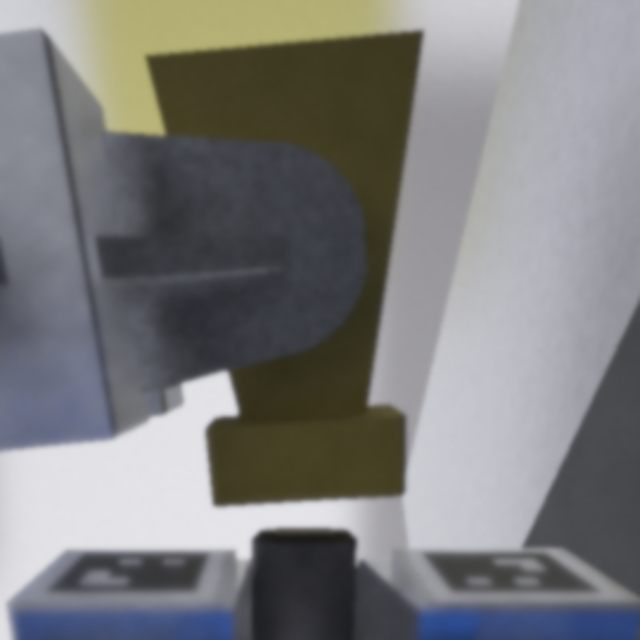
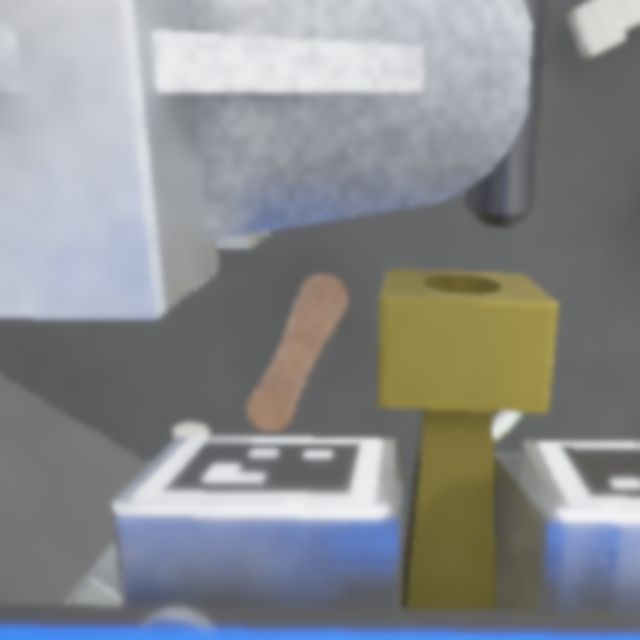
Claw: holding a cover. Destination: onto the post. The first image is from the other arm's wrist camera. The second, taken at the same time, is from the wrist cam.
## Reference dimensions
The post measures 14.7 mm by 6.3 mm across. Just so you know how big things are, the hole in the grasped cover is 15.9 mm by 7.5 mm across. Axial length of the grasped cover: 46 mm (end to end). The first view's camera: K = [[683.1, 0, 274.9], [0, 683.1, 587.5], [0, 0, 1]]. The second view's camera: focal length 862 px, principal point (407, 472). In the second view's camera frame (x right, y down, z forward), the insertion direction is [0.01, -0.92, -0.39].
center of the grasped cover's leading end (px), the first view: (307, 490)
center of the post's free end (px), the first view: (304, 529)
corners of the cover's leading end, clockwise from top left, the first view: (222, 484), (390, 473), (407, 496), (210, 509)
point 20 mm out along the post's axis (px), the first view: (306, 374)
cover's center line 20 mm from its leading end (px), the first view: (298, 323)
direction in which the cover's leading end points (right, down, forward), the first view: [0.07, 0.94, 0.34]
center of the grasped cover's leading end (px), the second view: (462, 283)
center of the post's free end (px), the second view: (497, 219)
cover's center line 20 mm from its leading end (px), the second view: (450, 482)
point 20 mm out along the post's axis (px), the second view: (486, 424)
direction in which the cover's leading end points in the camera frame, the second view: [0.04, -0.95, -0.32]
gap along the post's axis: 5.9 mm
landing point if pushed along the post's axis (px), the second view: (464, 218)
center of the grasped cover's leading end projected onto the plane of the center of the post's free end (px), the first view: (306, 534)
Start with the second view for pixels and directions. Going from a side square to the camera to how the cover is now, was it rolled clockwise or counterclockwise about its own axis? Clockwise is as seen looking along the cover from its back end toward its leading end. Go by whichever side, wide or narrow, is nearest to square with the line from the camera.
clockwise
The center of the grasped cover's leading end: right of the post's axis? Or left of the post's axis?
left
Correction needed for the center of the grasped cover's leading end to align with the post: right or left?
right
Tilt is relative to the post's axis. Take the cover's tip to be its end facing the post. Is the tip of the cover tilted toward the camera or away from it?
away
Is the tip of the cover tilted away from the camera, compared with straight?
Yes
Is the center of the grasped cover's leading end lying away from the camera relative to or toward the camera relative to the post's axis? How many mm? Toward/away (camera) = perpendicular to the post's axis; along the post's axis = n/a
0.0 mm
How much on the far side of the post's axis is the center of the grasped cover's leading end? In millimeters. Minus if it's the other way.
0.0
